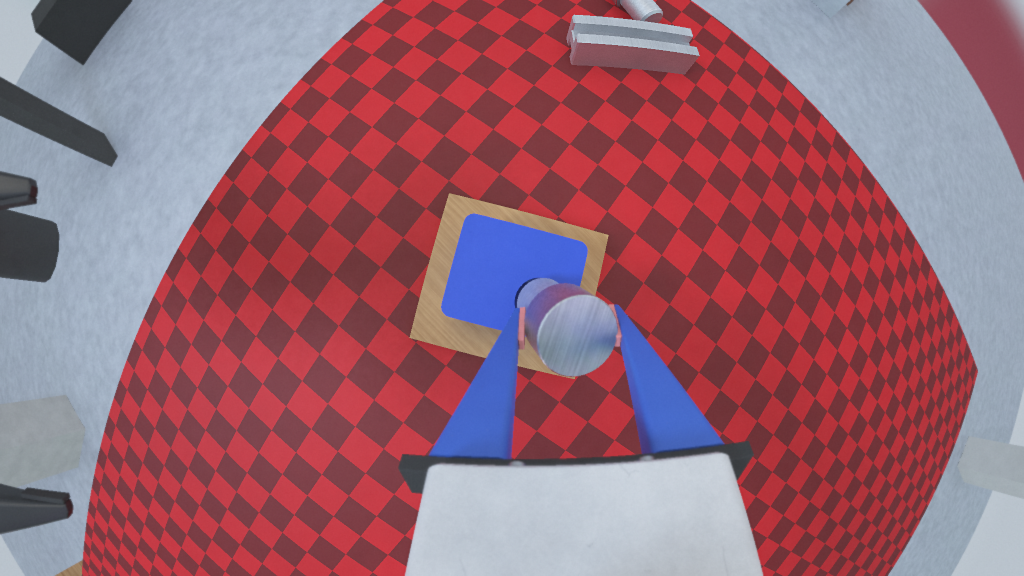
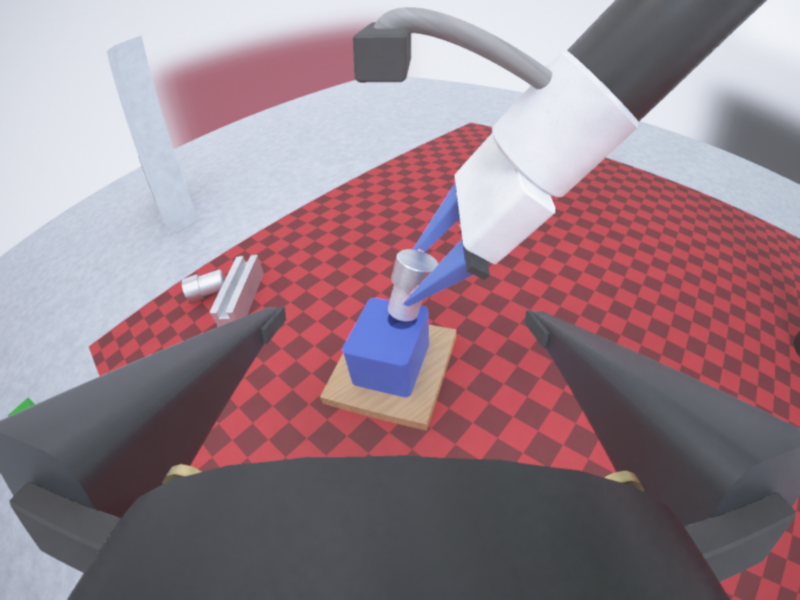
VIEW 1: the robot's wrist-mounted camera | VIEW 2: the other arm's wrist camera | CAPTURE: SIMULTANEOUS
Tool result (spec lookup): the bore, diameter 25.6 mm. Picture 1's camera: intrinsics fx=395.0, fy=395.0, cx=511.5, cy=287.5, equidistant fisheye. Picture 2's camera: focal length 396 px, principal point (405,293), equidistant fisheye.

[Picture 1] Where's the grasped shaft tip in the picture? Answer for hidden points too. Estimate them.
(541,302)
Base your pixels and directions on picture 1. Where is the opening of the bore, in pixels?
(539,302)
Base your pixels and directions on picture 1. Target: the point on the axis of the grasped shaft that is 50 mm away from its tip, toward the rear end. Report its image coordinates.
(577,336)
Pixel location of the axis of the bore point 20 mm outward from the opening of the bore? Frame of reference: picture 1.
(544,300)
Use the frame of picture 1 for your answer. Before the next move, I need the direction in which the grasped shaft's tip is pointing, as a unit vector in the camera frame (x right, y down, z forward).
[-0.21, -0.23, 0.95]
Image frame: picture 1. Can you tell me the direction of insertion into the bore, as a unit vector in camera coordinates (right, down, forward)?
[-0.05, 0.07, 1.00]
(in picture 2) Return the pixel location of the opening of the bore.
(402,318)
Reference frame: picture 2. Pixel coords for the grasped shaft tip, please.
(402,313)
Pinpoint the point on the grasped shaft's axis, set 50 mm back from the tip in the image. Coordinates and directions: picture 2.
(417,262)
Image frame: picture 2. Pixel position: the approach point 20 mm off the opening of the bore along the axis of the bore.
(400,300)
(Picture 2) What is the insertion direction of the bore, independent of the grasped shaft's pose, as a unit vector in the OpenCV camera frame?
[0.07, 0.74, 0.67]
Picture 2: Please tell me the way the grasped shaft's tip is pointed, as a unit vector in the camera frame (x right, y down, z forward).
[-0.24, 0.81, 0.53]
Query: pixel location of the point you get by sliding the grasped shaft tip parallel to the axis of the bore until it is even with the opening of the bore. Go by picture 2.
(402,318)
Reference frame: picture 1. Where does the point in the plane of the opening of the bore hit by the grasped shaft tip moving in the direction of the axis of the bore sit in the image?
(539,302)
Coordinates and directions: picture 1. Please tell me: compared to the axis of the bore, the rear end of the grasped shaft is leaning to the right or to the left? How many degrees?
right, 9 degrees
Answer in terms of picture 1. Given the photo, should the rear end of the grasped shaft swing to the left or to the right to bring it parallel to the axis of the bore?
left
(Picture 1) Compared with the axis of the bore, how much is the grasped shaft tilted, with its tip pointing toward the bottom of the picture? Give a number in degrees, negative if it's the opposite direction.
-17
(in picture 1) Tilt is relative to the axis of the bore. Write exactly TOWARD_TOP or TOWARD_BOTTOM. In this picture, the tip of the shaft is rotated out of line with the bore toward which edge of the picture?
TOWARD_TOP
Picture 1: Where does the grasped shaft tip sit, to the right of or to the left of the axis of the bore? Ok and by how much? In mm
0.0 mm
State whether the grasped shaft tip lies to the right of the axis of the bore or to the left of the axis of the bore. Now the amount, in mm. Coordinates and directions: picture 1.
0.0 mm
